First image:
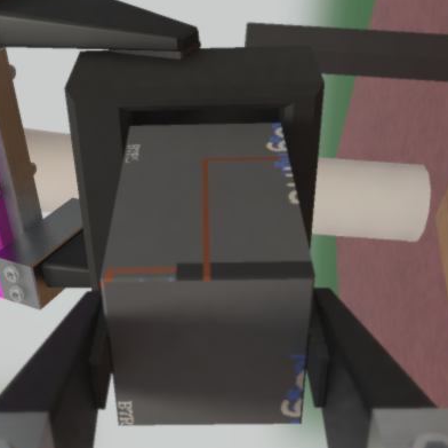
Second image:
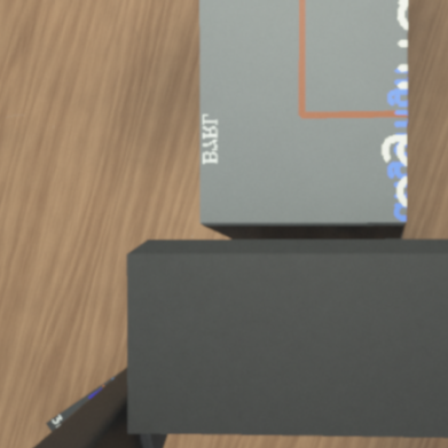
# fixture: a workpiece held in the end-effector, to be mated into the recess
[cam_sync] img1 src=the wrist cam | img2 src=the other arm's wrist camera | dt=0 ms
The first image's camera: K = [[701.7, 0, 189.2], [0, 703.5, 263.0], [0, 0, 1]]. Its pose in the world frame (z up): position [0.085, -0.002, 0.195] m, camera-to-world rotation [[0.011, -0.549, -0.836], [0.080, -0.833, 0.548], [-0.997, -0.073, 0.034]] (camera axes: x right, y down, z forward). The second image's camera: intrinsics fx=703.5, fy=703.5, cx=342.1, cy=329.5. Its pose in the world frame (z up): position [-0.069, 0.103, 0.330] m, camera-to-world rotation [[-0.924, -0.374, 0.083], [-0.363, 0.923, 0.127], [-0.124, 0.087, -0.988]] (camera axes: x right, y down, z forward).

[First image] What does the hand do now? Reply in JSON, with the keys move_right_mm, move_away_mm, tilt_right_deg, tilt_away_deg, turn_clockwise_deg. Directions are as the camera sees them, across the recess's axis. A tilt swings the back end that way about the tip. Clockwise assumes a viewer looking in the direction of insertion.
{"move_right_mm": 0.2, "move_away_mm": 0.0, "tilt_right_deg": 0, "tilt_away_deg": 0, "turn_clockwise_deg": 0}
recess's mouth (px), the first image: [206, 182]
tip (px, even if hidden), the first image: [206, 189]
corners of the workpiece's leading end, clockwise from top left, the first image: [132, 126], [278, 123], [272, 246], [141, 248]
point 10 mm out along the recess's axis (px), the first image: [207, 203]
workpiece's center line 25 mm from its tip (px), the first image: [206, 247]
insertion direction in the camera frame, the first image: [0.01, -0.57, 0.82]
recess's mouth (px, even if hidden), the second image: [312, 255]
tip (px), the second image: [312, 236]
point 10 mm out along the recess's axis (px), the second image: [313, 202]
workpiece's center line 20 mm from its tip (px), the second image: [313, 129]
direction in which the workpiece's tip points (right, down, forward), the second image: [0.00, 1.00, 0.03]
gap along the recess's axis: 4 mm
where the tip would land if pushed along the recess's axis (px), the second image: [312, 255]
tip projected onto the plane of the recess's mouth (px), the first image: [205, 182]
